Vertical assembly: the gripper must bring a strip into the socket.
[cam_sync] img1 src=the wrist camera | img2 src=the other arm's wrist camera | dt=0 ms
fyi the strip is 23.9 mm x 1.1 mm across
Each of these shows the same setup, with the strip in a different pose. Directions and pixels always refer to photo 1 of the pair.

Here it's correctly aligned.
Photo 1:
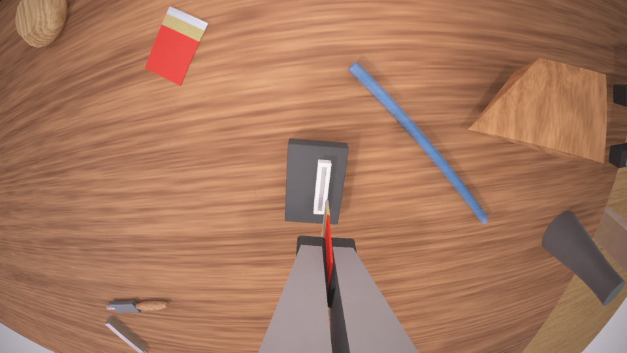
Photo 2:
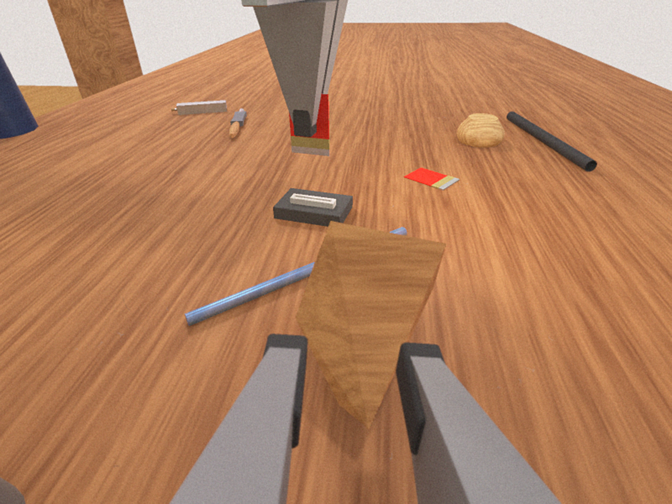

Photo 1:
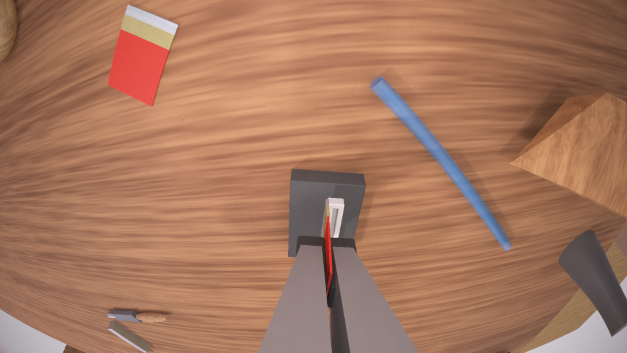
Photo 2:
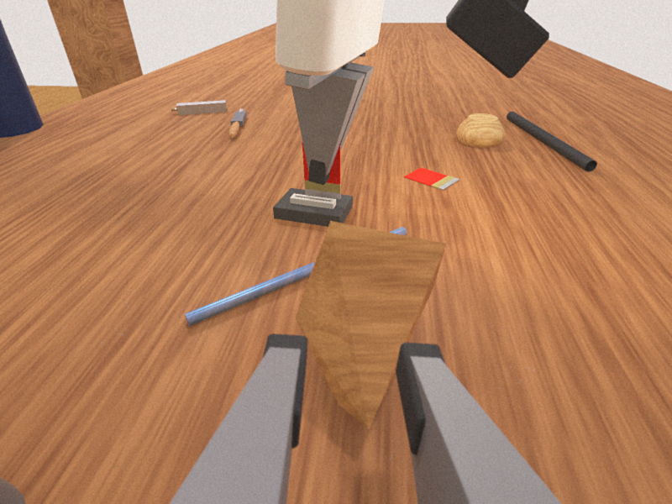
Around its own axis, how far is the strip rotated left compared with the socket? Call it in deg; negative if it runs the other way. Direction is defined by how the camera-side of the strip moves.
0
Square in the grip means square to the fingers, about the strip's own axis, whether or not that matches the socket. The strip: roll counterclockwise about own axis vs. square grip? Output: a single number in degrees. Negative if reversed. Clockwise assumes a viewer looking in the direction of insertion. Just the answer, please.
0
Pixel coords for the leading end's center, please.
[324, 221]
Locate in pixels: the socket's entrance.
[332, 231]
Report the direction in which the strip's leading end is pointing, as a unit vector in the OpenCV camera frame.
[0.01, -0.56, 0.83]
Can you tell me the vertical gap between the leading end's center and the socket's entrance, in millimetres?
0.2 mm

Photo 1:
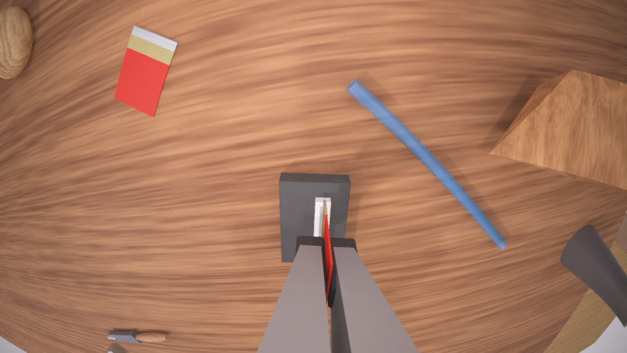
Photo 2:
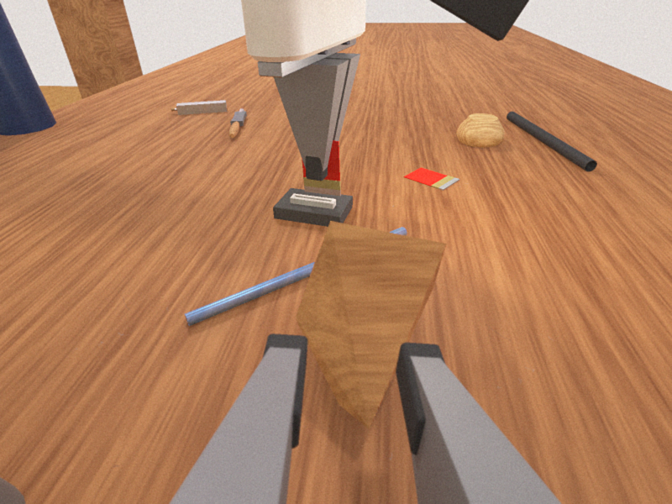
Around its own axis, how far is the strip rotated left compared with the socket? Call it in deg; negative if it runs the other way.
-1
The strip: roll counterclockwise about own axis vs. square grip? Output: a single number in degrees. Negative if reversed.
1
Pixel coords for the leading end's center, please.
[322, 224]
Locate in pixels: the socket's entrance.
[321, 231]
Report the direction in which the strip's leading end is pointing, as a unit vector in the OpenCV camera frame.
[-0.03, -0.46, 0.89]
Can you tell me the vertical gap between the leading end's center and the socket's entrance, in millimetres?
4.2 mm

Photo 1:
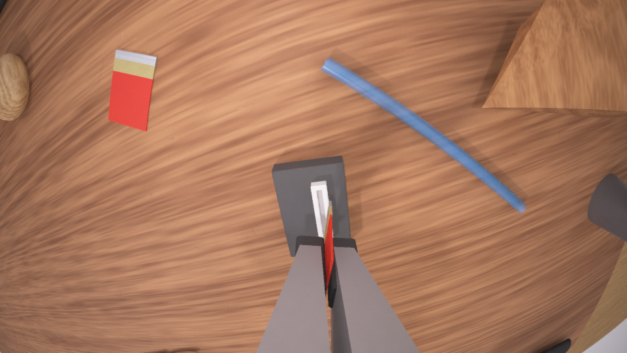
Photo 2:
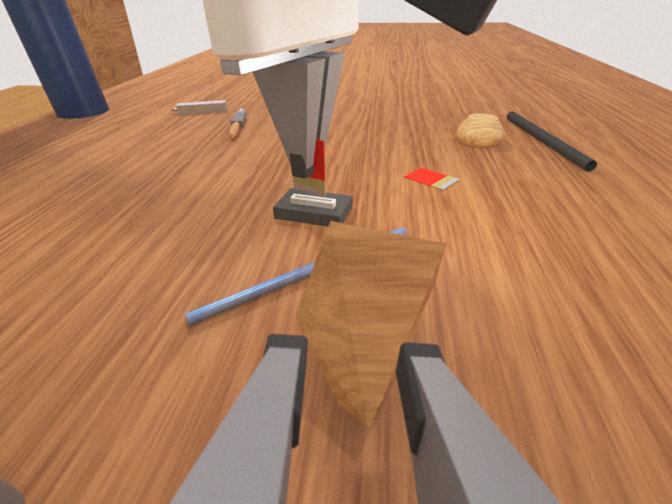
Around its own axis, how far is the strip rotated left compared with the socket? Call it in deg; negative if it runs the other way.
-15
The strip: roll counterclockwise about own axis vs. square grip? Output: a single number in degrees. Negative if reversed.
-2
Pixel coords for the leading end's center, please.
[326, 226]
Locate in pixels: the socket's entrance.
[323, 217]
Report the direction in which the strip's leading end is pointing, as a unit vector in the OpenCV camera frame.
[0.03, -0.41, 0.91]
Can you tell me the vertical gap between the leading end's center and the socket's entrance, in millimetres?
4.4 mm
